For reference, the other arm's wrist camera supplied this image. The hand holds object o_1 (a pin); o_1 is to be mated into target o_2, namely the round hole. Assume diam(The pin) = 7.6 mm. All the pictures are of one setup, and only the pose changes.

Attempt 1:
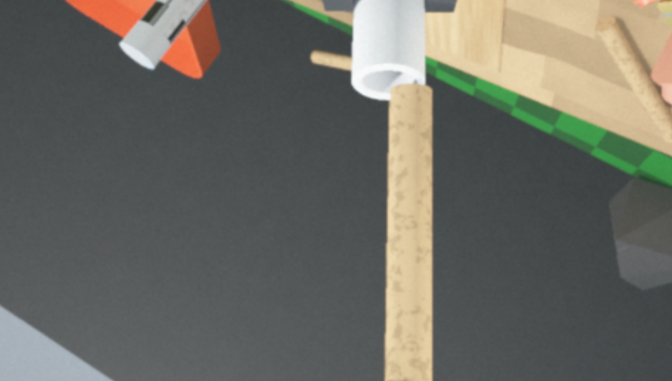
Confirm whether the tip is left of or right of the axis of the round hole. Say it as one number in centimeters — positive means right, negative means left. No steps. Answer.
0.4
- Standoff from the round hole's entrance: 0.1 cm

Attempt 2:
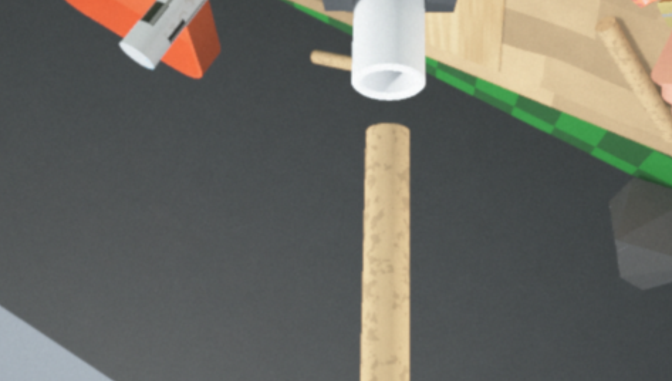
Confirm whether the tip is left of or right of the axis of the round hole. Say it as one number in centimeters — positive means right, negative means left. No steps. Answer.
0.0
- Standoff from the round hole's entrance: 0.9 cm

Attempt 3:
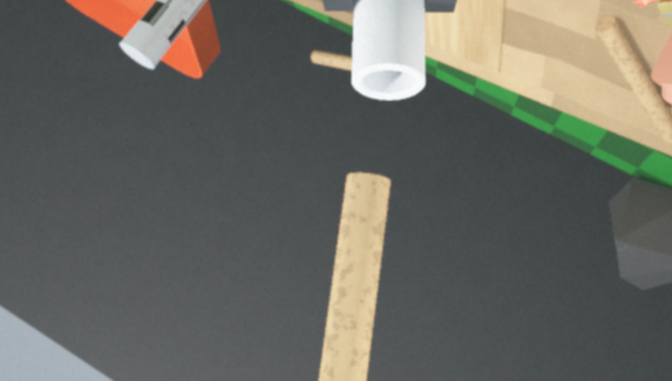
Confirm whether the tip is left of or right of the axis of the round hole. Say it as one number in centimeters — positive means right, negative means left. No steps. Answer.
-0.3
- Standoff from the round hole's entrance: 1.8 cm

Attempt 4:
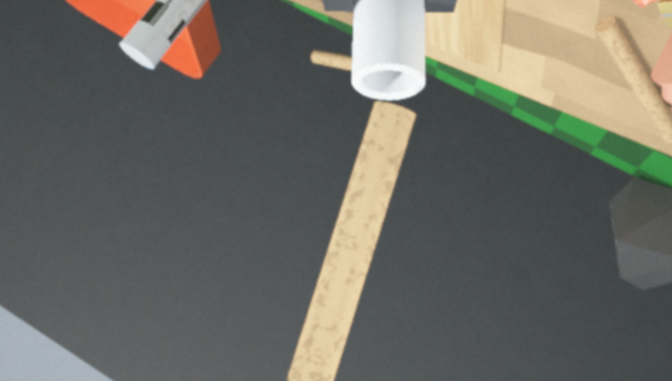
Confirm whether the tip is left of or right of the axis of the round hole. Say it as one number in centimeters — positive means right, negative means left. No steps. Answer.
0.1
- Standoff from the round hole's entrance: 0.5 cm

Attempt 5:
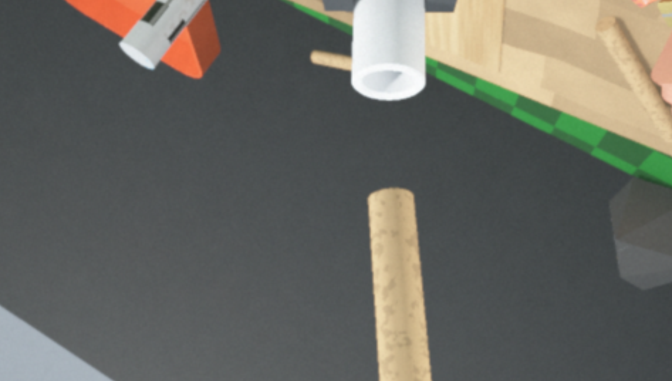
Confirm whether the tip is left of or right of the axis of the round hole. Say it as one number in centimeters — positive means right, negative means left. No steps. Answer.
0.1
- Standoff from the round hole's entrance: 2.2 cm
